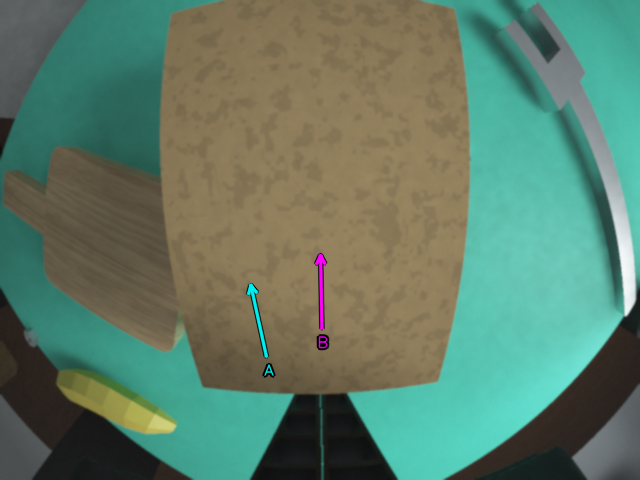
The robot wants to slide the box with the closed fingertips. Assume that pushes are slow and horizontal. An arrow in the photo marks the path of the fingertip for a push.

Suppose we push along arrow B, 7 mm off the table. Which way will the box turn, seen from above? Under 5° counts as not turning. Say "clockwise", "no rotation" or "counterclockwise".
no rotation
